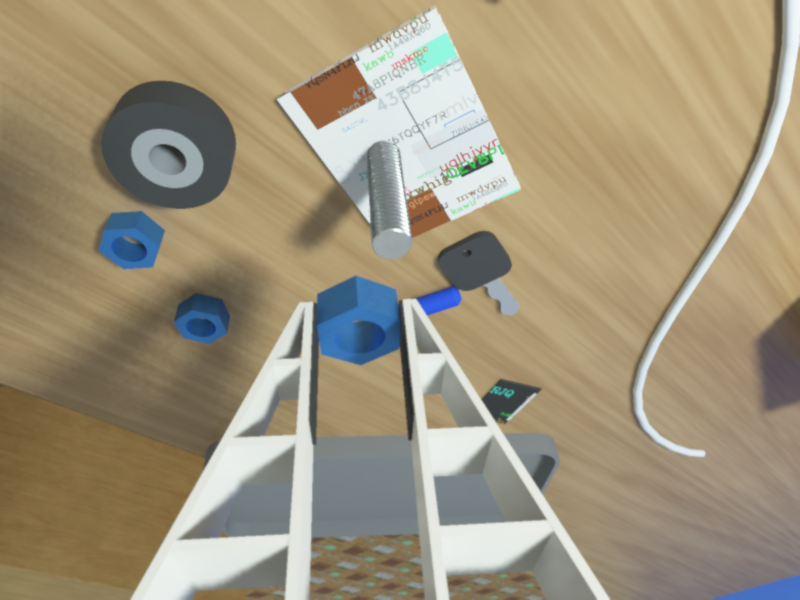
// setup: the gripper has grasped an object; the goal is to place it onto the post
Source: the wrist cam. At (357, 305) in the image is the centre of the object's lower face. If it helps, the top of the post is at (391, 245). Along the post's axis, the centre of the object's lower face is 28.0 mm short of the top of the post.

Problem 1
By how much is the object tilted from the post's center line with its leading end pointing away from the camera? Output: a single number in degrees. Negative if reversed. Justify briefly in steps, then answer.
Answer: If it were straight, the object would be seen about 47° from end-on
It's seen about 48° from end-on
Its back end leans 48 - 47 = 1° farther from the camera, so its leading end points closer to the camera
Answer: -1
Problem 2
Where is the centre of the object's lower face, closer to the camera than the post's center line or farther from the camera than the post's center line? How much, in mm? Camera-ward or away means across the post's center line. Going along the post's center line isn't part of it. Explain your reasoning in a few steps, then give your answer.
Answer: Leading end at (357, 305), post at (391, 245)
Gap along the axis ≈ 28.0 mm
Pushed straight on, it lands at (355, 233)
Its miss has a component of 14.1 px closer to the camera
Scale that way ≈ 2.67 px/mm
Offset = 14.1 / 2.67 = 5.3 mm
Answer: Closer, 5.3 mm
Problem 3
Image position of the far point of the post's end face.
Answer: (392, 259)
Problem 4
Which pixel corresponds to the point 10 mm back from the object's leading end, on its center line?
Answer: (359, 336)
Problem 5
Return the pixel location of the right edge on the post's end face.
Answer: (411, 243)
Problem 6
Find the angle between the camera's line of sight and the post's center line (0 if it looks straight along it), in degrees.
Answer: 41°
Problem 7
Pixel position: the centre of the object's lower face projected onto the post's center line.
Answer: (398, 317)
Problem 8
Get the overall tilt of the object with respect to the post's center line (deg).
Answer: 2°
